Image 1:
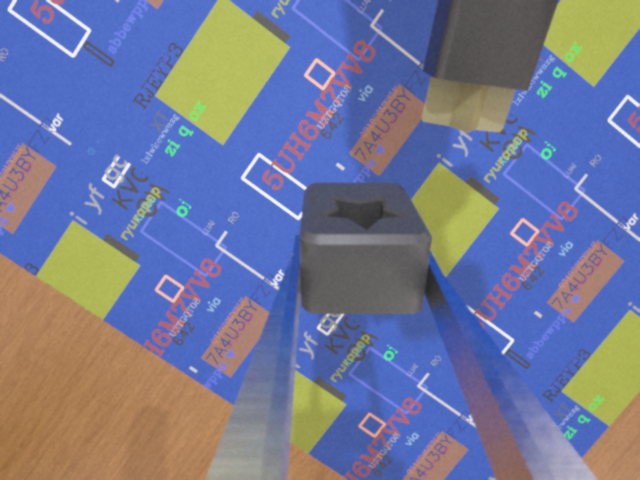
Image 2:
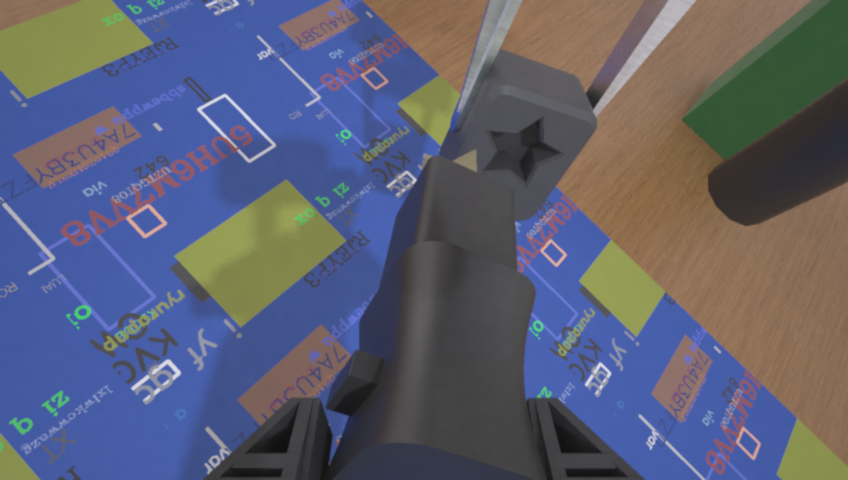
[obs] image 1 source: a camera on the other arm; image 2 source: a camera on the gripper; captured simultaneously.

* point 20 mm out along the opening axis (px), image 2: (528,193)

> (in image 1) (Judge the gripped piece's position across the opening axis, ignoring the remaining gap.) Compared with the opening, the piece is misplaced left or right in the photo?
Right

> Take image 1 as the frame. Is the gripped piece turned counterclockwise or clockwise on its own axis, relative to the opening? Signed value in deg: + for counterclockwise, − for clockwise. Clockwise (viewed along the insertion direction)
-6
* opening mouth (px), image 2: (520,154)
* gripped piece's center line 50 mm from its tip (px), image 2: (440,325)
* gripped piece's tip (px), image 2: (455,179)
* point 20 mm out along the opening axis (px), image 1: (365,148)
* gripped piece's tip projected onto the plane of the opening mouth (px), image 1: (444,214)

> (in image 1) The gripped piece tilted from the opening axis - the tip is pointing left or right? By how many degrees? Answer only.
left, 7 deg
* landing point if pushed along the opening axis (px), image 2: (452,123)
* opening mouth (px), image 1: (362,209)
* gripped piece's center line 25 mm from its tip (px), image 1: (485,26)
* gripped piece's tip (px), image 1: (458,124)
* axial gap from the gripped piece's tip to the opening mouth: 27.8 mm

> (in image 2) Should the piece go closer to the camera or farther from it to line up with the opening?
Farther

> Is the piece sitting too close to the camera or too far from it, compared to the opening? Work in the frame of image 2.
Too close

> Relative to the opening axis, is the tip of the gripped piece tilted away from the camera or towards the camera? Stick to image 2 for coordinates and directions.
away

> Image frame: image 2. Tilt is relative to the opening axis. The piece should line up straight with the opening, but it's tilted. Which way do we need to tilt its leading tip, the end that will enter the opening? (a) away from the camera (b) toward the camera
b

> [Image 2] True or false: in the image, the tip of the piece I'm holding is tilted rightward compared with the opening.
True

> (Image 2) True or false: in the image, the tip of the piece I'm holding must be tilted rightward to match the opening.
False

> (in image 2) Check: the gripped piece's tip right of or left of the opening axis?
left
